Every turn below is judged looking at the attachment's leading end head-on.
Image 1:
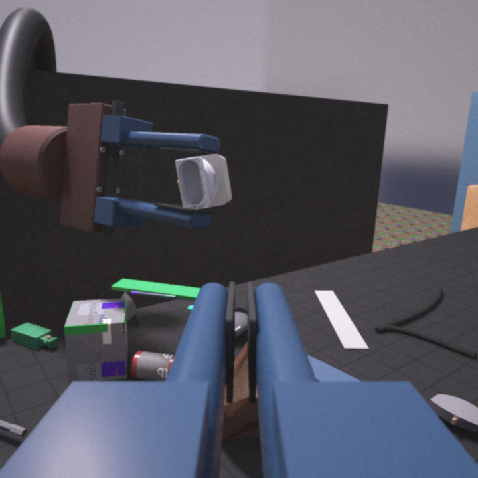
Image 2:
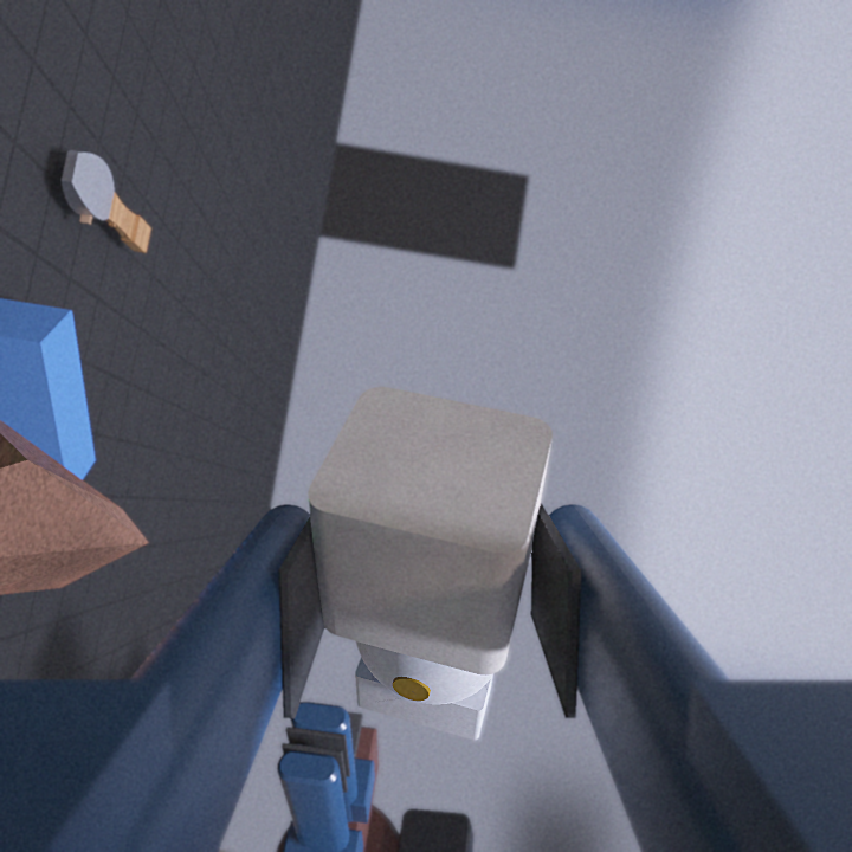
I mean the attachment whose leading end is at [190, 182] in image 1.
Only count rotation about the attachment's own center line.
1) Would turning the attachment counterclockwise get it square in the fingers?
no
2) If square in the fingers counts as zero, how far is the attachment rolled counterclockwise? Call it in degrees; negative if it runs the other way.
16
